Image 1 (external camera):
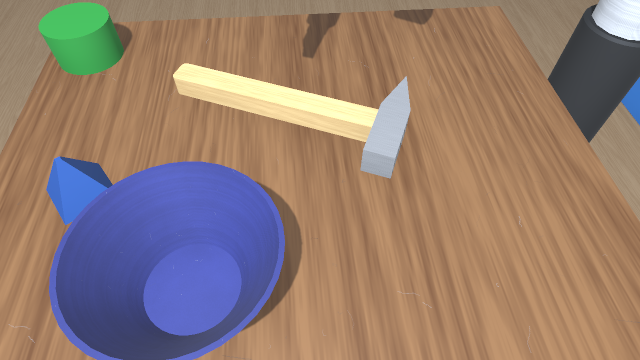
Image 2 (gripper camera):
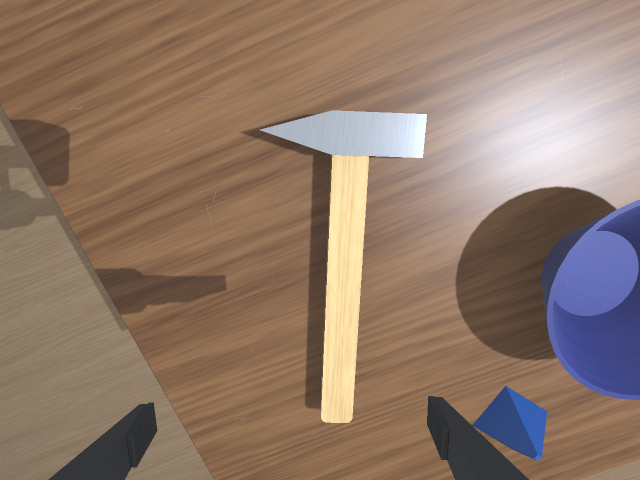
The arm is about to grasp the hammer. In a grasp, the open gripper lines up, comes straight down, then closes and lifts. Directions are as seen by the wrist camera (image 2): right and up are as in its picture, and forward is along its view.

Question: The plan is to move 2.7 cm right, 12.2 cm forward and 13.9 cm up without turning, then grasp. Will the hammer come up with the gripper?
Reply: No
